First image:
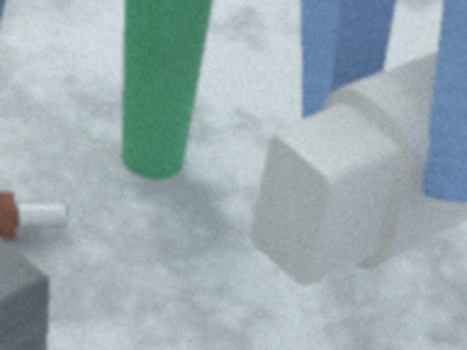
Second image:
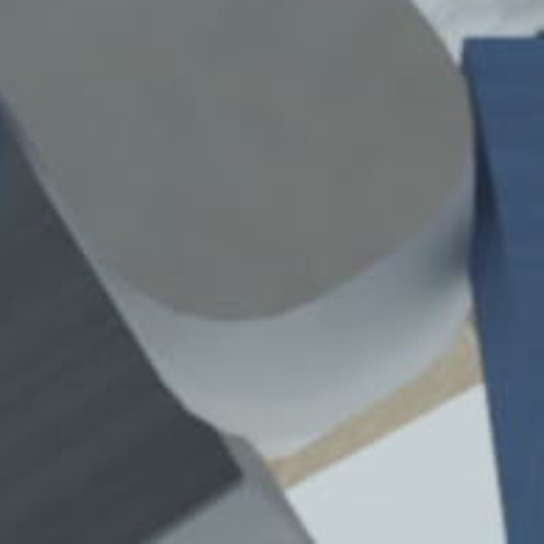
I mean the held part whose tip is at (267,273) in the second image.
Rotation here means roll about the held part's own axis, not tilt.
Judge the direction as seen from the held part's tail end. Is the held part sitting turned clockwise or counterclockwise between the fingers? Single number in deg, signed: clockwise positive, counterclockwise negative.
-31
